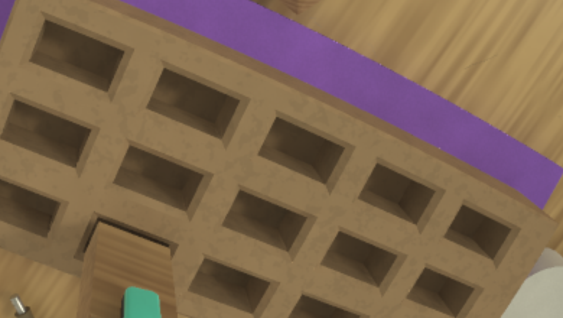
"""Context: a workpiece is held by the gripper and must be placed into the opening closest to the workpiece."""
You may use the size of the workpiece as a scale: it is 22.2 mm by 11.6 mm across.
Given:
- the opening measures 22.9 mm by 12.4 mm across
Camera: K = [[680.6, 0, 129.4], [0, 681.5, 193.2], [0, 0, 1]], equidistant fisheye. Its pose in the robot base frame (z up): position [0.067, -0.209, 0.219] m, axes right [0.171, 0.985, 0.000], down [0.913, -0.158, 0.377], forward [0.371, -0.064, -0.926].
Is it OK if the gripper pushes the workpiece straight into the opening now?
Yes. It's lined up and straight, so slide it straight in.

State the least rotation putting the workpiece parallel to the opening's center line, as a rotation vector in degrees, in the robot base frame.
[0, 0, 0]

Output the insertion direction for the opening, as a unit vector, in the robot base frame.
[0.00, 0.00, -1.00]

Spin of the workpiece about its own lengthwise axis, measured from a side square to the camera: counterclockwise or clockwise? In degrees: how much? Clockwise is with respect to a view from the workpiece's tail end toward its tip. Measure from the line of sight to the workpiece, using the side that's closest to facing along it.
Clockwise, 22.3°

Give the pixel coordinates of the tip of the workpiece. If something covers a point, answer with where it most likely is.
(126, 251)

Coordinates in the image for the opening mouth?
(125, 251)

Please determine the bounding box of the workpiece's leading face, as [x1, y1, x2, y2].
[86, 222, 167, 278]

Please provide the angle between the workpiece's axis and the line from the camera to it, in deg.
27.0°

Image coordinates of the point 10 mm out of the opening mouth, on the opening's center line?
(125, 267)

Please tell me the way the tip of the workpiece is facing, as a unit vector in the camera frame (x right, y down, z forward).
[0.00, -0.38, 0.93]

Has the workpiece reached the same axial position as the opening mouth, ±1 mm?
Yes

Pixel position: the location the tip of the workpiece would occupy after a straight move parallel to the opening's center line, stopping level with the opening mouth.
(126, 250)

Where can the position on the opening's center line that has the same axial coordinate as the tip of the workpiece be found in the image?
(125, 251)
